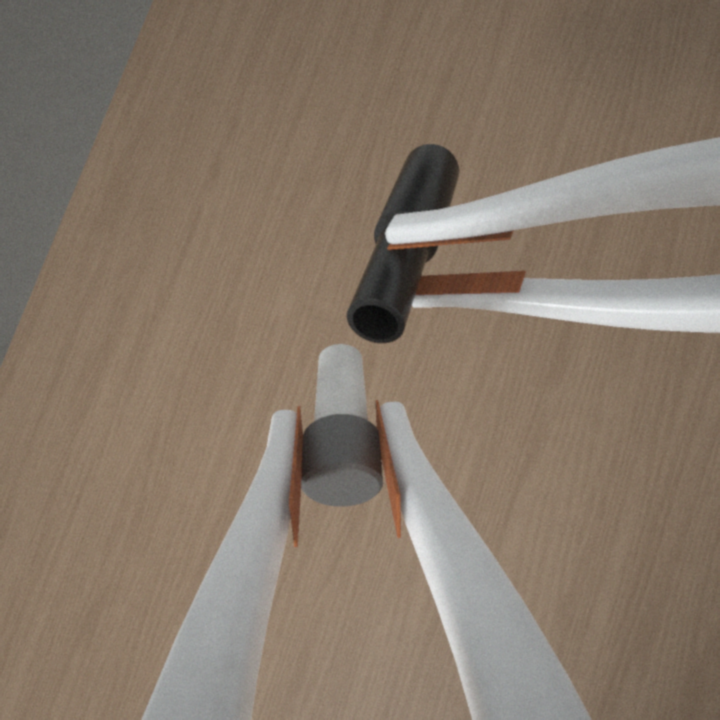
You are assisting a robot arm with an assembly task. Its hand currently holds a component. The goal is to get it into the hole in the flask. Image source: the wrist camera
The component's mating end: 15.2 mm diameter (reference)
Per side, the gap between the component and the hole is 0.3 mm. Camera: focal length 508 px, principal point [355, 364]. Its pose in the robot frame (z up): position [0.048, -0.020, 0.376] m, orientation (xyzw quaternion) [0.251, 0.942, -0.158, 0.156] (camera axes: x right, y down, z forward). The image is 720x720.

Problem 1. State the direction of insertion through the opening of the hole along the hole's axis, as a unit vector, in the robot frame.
[-0.47, -0.72, -0.51]

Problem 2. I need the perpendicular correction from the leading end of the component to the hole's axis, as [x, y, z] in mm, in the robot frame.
[-5.5, 4.0, -0.5]

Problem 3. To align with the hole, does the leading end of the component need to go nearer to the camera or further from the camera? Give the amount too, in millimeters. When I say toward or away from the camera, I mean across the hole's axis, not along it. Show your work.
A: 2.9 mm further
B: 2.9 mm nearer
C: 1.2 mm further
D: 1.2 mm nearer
Tip at [340, 359], hole at [375, 322]
Gap along the axis ≈ 17.8 mm
Pushed straight in, it lands at [355, 321]
Its miss has a component of 6.1 px further from the camera
Scale that way ≈ 2.07 px/mm
Offset = 6.1 / 2.07 = 2.9 mm
Answer: B

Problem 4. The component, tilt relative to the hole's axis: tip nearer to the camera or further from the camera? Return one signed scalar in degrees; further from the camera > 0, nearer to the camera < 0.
+7

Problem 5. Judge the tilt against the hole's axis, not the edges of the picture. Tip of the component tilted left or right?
Left
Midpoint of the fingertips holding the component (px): [339, 420]
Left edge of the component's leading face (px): [319, 355]
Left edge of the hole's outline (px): [353, 314]
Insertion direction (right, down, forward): [0.27, -0.72, 0.63]
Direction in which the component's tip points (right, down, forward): [-0.03, -0.73, 0.68]
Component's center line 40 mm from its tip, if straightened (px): [296, 467]
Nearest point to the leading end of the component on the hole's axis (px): [360, 361]
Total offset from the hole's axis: 6.8 mm
